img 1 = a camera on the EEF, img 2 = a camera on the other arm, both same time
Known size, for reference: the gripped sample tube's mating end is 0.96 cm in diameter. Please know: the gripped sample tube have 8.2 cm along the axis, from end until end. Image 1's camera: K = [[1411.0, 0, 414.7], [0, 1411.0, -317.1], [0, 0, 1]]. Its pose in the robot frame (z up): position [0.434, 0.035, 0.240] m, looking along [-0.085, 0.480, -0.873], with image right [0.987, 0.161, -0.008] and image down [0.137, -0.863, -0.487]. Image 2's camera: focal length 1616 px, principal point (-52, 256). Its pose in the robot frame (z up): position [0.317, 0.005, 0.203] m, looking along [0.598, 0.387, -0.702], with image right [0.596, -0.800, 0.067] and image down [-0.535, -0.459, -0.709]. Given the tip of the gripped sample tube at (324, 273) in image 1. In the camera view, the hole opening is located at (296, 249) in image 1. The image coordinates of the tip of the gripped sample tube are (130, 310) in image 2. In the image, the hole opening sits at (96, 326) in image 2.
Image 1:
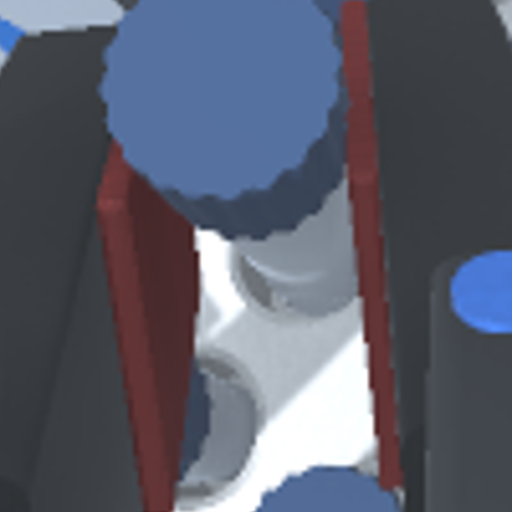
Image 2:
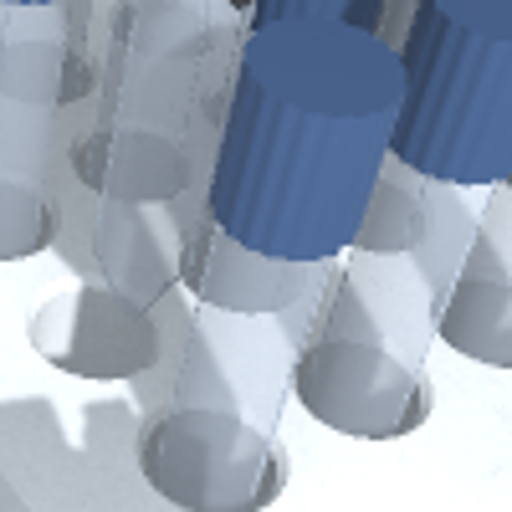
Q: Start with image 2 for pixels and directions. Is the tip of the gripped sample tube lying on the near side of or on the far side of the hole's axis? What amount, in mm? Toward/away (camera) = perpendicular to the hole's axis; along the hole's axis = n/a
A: Far side, 2 mm
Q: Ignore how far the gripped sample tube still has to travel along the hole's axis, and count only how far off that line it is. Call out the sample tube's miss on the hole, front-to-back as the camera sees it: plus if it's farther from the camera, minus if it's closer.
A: +2 mm
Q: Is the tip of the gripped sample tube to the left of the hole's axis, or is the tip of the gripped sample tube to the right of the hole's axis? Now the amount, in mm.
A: Right, 3 mm
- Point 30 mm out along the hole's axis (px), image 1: (267, 200)
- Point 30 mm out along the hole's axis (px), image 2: (142, 88)
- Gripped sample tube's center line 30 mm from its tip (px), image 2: (180, 72)
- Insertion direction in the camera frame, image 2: [-0.07, 0.71, 0.70]
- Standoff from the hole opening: 1 mm
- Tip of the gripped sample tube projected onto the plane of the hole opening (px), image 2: (129, 316)
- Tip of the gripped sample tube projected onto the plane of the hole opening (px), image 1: (325, 274)
